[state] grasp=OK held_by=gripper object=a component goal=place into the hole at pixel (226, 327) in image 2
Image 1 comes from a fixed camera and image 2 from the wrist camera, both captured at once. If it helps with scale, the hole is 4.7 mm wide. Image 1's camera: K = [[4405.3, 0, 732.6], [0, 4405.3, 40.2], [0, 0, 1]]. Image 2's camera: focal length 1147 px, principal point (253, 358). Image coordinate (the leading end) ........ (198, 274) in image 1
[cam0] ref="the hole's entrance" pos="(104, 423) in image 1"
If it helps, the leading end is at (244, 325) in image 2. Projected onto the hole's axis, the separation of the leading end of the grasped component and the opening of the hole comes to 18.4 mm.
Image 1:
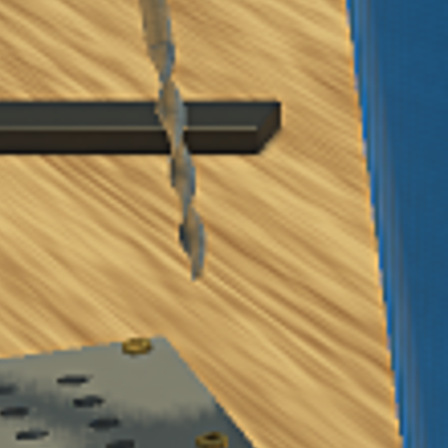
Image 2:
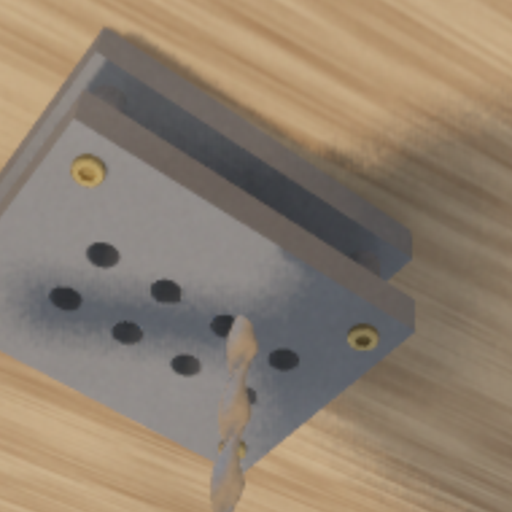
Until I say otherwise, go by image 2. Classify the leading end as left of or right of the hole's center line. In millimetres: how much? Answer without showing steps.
Right, 2.5 mm

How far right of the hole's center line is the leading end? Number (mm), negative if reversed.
2.5

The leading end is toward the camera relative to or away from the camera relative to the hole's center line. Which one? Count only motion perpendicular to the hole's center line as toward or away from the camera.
Toward

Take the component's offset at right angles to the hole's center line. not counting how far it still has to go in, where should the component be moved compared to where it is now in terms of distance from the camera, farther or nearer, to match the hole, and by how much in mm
farther, 18.3 mm

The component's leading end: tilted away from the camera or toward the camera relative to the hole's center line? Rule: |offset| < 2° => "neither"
Toward

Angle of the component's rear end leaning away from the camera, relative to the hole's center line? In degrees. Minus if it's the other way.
7
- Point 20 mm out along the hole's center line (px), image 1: (95, 293)
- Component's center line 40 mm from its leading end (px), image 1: (156, 22)
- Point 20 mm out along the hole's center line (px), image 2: (213, 426)
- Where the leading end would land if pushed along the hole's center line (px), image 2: (254, 234)
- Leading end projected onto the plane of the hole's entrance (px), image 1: (206, 392)
